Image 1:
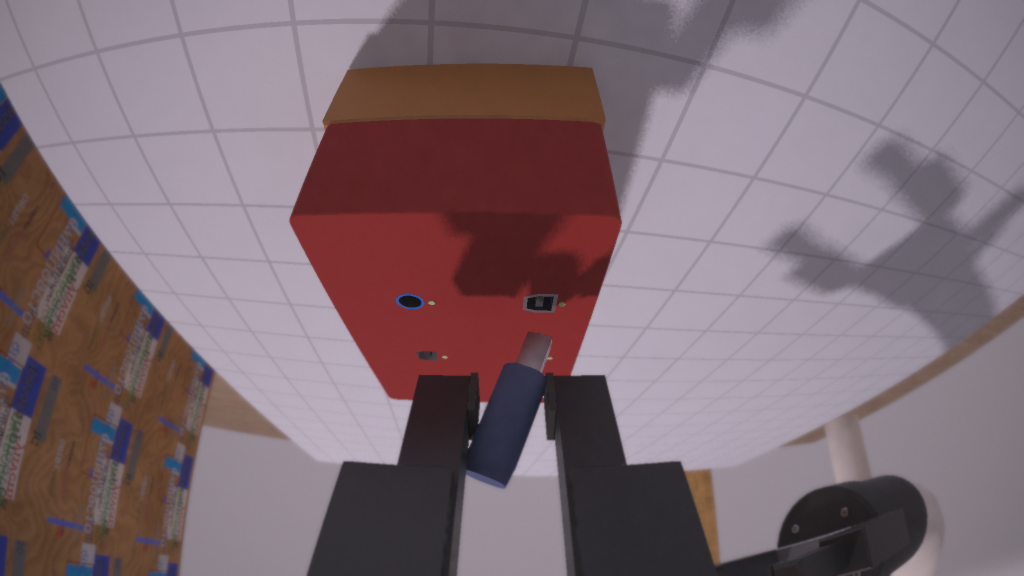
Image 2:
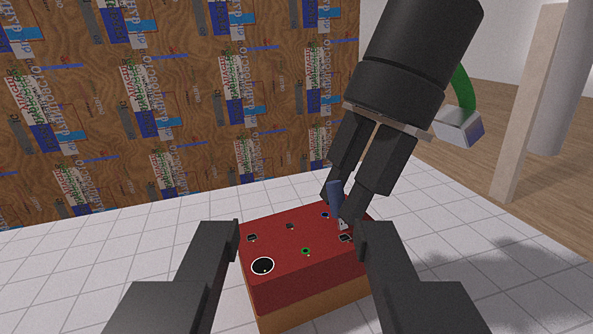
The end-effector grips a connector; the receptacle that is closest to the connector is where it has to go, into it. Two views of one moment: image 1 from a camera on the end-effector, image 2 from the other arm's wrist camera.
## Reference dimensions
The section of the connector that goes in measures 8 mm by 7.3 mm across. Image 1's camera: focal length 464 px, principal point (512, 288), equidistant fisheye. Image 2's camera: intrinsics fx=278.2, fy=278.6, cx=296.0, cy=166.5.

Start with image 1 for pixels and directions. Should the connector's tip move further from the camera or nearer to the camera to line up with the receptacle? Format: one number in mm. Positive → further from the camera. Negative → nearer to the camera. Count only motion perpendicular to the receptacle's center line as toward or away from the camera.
-2
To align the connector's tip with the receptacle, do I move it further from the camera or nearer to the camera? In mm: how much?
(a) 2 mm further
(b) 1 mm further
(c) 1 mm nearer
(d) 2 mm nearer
d
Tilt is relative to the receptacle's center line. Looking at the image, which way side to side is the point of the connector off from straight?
Right
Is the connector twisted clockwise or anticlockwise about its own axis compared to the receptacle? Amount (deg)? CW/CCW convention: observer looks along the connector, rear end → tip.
1 degree anticlockwise
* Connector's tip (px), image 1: (539, 339)
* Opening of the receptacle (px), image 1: (539, 303)
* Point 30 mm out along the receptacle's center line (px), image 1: (543, 399)
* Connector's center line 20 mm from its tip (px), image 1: (515, 400)
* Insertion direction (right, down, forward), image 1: [0.00, -0.84, 0.54]
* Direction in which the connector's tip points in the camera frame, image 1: [0.35, -0.79, 0.51]
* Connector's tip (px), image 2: (342, 228)
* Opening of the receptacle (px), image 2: (344, 237)
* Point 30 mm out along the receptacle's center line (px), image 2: (344, 210)
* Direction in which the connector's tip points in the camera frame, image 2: [0.20, 0.97, 0.13]
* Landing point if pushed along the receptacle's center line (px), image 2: (342, 237)
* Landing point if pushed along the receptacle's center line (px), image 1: (538, 306)
